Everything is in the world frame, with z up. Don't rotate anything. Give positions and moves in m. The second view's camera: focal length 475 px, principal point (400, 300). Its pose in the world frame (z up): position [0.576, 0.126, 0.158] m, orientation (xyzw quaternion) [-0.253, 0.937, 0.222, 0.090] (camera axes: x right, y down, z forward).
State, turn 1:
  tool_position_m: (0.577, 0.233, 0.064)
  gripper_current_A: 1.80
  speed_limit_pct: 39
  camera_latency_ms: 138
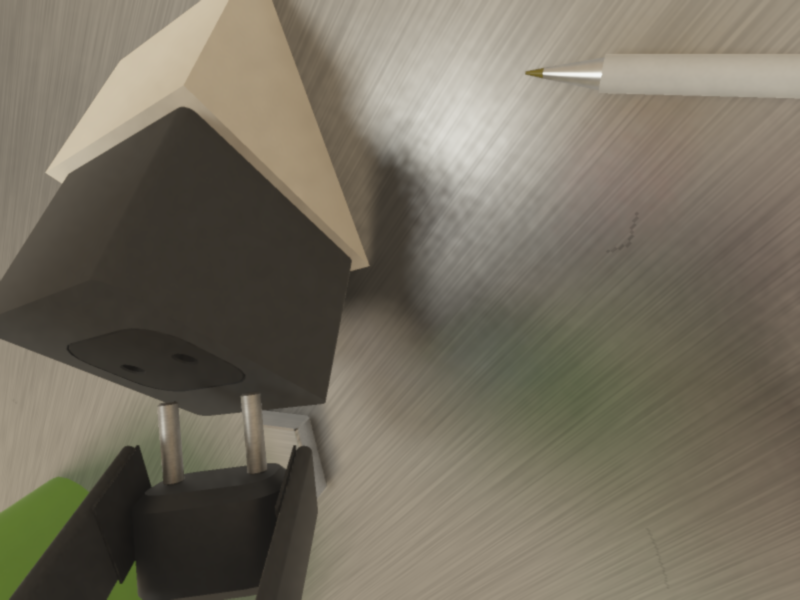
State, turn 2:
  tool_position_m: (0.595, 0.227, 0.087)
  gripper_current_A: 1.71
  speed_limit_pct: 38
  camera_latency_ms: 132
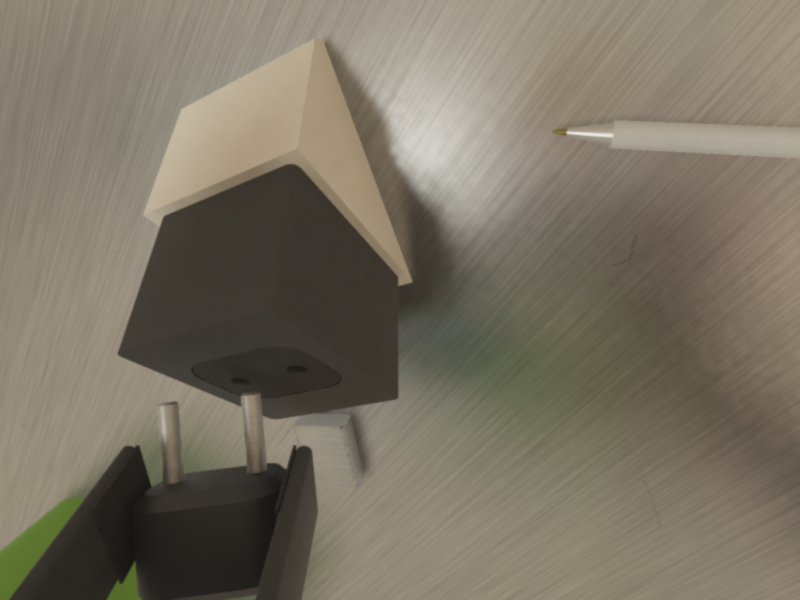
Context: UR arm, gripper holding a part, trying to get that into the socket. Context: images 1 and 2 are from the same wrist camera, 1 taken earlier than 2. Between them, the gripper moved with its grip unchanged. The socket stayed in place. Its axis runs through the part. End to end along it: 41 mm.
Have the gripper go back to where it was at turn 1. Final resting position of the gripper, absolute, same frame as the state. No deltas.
(0.577, 0.233, 0.064)

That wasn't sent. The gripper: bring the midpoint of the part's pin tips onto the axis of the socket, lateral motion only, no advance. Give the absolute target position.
(0.584, 0.234, 0.077)
